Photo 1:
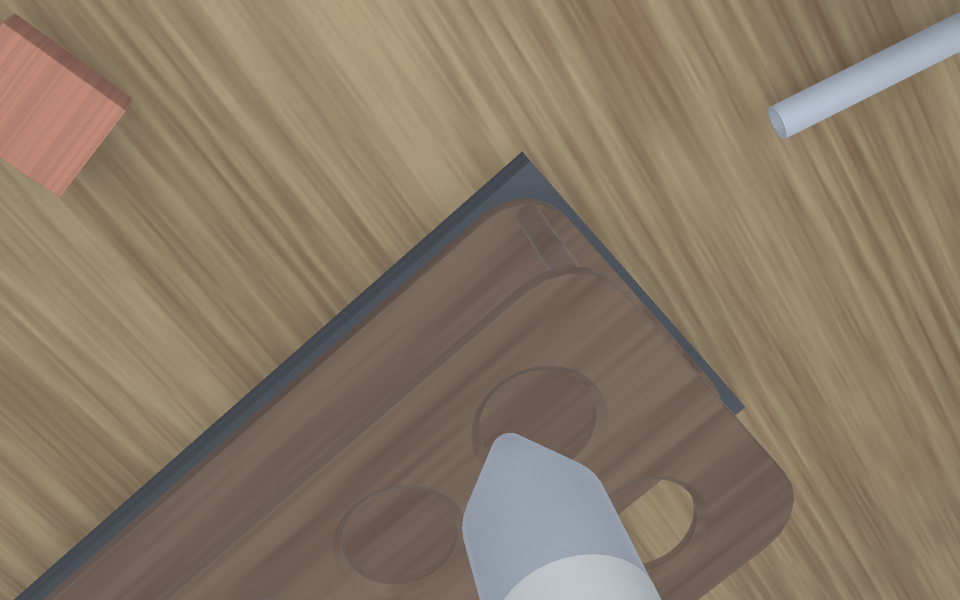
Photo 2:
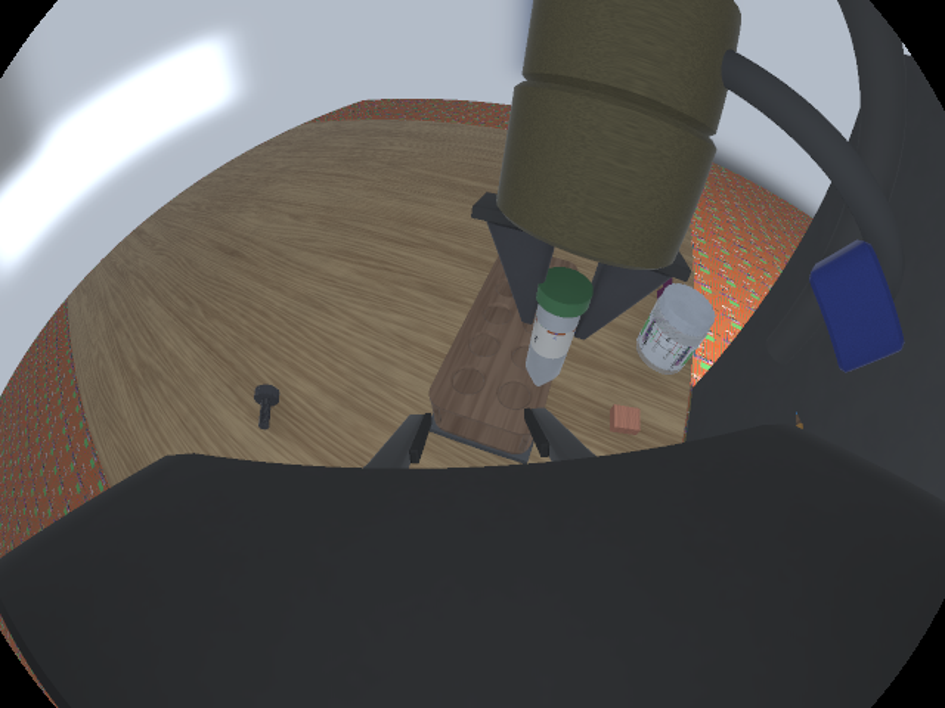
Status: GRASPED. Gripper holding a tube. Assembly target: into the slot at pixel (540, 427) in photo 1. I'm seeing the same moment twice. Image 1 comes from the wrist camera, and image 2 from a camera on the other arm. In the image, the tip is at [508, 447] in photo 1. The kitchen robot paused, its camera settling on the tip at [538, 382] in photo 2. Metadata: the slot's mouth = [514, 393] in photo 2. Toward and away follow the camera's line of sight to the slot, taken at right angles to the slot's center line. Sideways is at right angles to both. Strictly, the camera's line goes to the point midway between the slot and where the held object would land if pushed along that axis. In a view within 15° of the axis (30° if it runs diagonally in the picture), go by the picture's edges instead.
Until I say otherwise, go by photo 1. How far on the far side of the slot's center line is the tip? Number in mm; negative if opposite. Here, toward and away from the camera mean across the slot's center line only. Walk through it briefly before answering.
Photo 1: tip at [508, 447], slot at [540, 427]
Photo 2: tip at [538, 382], slot at [514, 393]
Let g be the gap along the axis, d the offset away from photo 1's camera, and s the offset to the right in photo 1
s ≈ -6.2 mm
In photo 1 it looks 0.7 mm out along the axis: 0.56 g + 0.83 d + 0.02 s = 0.7
In photo 2 it looks 13.0 mm across the axis (right is positive): -0.9 d - 0.43 s = 13.0
Solving: g = 18.5 mm, d = -11.5 mm
Answer: -11.5

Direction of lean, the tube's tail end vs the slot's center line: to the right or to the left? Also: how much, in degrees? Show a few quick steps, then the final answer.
Tip at [508, 447]
30 mm back along its center line: [555, 569]
If it were straight, that would be at [555, 569]
The difference has a component of 0.0 px to the left
At about 7.61 px/mm, that's 0.0 / 7.61 = 0.0 mm
Its tail end leans asin(0.0 / 30) = 0° that way
Answer: 0°

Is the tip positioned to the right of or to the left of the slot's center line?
Left
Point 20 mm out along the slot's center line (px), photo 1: [569, 492]
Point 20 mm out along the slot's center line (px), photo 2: [518, 377]
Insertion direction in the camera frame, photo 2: [0.02, 0.59, 0.80]
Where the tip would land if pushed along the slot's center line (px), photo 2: [533, 396]
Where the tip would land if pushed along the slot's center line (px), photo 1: [486, 390]

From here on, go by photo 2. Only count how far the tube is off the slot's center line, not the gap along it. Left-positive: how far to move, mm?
13.0 mm

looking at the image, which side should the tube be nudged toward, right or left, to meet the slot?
left
